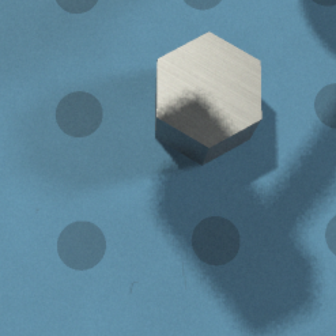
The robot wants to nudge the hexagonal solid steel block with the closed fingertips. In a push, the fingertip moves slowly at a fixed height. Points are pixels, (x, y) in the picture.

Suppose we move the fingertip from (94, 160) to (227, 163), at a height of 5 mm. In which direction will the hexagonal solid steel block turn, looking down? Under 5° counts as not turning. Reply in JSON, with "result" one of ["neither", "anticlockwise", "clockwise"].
{"result": "anticlockwise"}
